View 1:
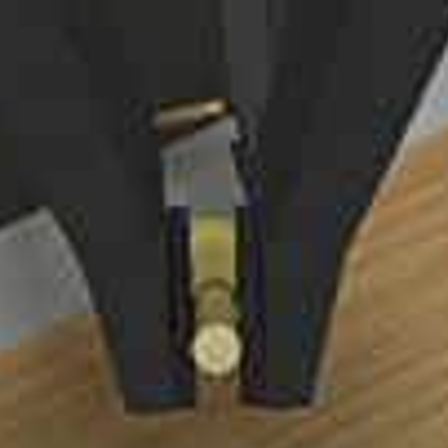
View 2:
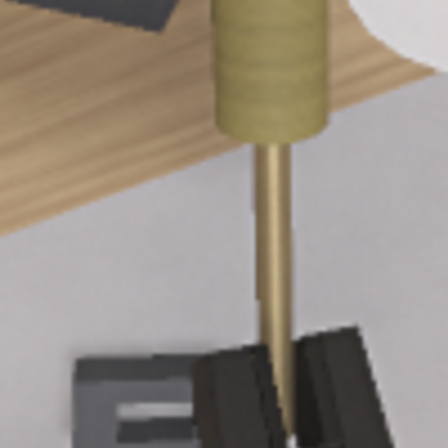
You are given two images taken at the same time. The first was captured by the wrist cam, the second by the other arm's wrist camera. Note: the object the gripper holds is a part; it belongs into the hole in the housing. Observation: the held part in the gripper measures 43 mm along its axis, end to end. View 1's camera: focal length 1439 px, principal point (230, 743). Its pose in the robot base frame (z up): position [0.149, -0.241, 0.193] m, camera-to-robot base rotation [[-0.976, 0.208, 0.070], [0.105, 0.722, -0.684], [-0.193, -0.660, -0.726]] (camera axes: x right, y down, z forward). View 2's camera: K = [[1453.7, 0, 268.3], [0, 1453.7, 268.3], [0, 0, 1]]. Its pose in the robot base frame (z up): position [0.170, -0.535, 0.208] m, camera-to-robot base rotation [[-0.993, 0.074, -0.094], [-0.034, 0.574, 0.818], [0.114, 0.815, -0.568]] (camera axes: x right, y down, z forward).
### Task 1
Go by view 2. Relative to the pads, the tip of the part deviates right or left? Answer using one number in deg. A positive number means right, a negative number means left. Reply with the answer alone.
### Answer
0
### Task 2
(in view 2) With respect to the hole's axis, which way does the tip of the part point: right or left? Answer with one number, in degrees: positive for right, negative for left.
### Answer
0
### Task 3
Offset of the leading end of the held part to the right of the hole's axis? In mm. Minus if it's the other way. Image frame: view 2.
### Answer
-0.1
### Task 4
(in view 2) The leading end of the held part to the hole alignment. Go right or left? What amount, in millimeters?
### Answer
Right, 0.1 mm
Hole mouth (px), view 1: (214, 301)
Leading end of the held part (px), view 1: (214, 305)
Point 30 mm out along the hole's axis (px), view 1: (215, 328)
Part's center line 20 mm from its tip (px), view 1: (215, 323)
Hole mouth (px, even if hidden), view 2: (272, 120)
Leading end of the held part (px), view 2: (271, 138)
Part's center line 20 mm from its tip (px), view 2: (274, 284)
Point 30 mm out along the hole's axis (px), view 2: (276, 337)
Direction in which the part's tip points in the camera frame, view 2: [-0.02, -0.86, -0.50]
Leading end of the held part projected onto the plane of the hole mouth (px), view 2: (271, 119)
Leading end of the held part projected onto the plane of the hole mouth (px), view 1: (214, 304)
